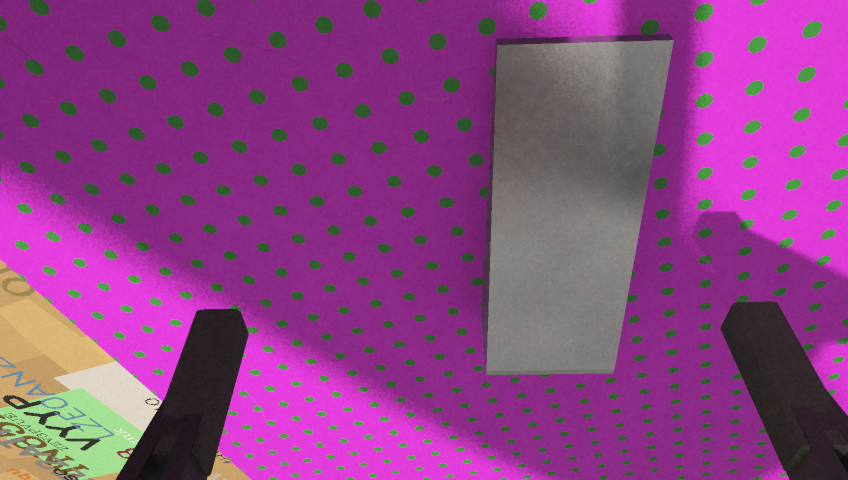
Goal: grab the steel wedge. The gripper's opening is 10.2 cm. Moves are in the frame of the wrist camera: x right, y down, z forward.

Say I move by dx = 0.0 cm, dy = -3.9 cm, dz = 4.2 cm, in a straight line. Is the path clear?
No
